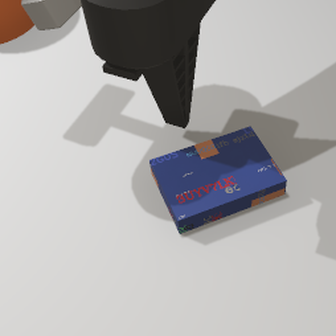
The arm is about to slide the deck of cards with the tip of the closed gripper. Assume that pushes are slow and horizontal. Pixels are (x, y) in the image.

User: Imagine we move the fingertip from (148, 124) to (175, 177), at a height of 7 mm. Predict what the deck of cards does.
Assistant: It slides, and turns counterclockwise by about 25° (seen from above).
